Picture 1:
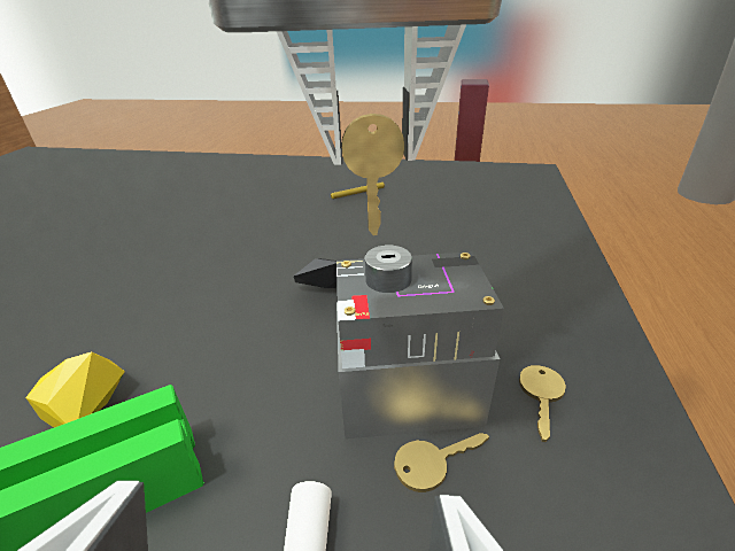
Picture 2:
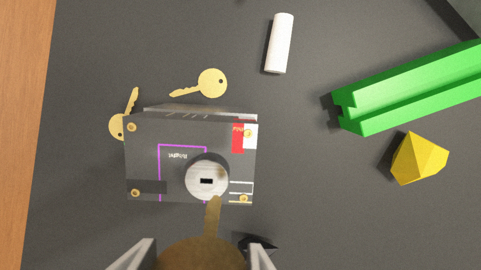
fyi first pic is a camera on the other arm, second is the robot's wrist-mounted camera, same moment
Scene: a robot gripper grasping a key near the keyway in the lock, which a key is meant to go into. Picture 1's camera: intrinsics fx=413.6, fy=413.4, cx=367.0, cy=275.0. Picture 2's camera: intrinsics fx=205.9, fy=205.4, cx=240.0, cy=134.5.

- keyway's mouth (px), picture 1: [388, 256]
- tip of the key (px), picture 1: [374, 234]
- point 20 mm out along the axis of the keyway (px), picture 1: [388, 220]
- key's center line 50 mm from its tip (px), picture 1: [372, 128]
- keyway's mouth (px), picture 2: [206, 181]
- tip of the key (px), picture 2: [215, 197]
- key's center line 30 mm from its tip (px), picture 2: [205, 242]
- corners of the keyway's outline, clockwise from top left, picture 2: [200, 178], [213, 178], [212, 184], [199, 183]
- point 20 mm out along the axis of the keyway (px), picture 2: [199, 201]
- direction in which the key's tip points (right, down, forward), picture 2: [-0.01, -0.22, 0.98]
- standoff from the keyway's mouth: 0.012 m
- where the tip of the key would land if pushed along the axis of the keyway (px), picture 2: [218, 186]
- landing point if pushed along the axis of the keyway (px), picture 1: [375, 254]
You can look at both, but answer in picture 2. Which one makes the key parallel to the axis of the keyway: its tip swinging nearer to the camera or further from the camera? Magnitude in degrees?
0.0°
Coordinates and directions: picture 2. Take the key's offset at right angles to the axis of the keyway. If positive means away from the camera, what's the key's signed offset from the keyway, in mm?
+1 mm
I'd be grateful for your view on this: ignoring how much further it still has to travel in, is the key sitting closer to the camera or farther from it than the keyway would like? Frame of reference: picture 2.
farther
